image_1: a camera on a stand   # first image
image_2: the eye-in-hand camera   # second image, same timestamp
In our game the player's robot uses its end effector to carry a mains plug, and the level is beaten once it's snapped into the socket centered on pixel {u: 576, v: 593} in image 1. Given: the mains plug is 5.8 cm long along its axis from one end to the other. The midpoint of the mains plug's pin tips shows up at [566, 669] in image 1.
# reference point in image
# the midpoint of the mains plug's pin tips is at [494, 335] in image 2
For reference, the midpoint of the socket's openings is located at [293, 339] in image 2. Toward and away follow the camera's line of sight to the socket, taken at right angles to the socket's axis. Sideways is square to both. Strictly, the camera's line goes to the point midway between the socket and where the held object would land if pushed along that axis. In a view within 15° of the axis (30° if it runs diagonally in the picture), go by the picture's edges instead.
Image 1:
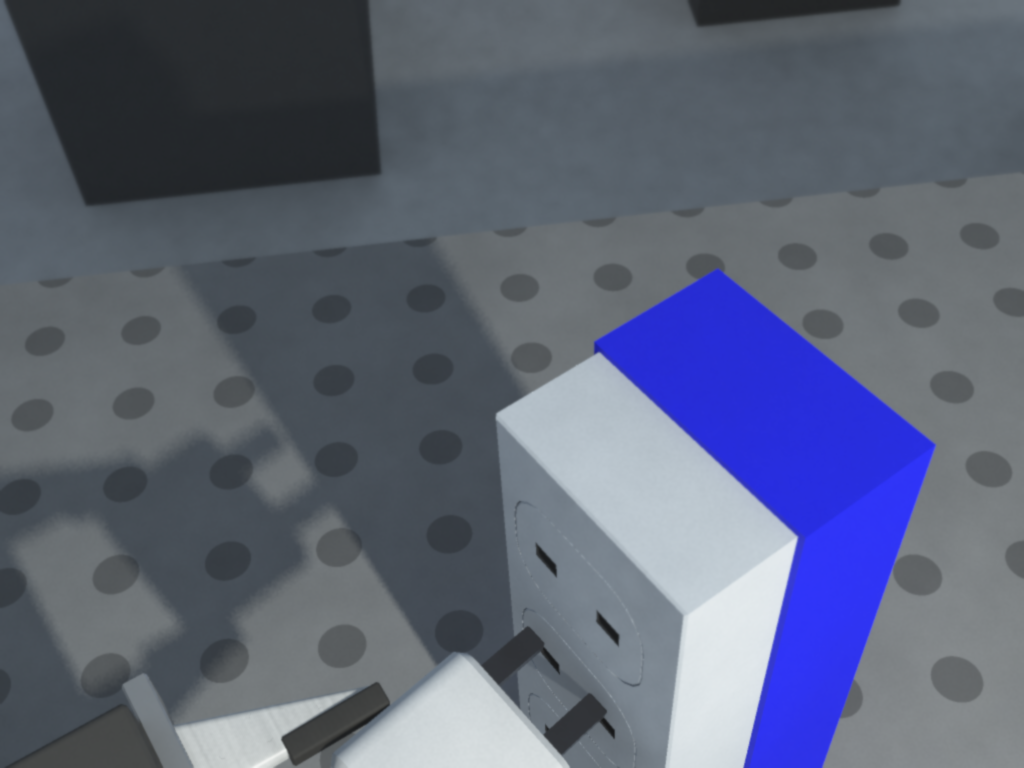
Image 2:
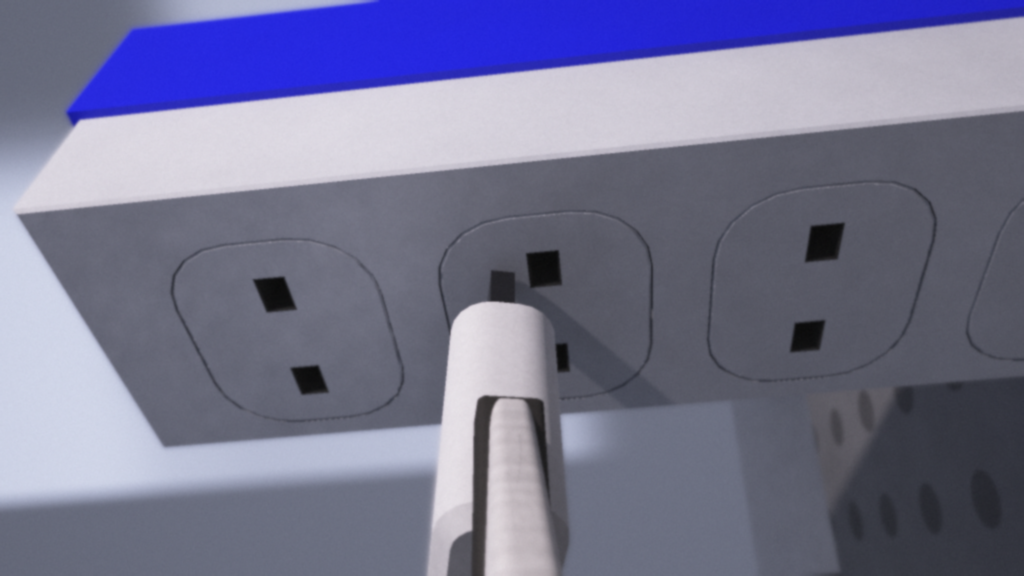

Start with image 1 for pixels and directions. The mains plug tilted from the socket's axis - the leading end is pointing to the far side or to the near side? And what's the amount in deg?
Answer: Far side, 3°
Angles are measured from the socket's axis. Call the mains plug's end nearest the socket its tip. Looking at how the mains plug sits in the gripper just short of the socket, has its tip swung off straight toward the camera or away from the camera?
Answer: Its tip has swung 3° away from the camera.
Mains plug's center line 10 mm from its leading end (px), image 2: [493, 371]
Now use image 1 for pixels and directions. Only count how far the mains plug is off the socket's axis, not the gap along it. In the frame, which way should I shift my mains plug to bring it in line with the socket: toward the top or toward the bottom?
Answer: top
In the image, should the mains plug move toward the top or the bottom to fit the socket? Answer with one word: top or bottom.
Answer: top
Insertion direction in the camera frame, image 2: [-0.02, -0.66, 0.75]
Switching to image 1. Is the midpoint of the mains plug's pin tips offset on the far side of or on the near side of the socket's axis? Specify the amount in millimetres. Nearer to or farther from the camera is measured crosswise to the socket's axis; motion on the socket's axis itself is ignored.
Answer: Far side, 34 mm
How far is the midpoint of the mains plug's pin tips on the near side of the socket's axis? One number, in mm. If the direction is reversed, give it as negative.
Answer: -34
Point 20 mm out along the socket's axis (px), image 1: [503, 642]
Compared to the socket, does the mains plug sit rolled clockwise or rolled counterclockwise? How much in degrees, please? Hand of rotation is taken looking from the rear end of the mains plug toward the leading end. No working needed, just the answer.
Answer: Clockwise, 13°
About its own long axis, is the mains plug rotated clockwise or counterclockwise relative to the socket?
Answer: Clockwise
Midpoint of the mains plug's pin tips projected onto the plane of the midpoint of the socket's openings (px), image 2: [494, 328]
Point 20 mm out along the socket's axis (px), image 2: [270, 426]
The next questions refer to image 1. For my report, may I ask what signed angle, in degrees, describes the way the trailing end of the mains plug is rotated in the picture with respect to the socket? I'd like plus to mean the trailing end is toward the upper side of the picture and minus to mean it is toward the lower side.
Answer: -6°
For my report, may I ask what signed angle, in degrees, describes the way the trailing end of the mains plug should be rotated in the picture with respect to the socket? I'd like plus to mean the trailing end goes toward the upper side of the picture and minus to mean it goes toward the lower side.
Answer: +6°
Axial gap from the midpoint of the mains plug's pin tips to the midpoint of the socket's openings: 2 mm
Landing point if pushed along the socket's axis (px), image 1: [572, 665]
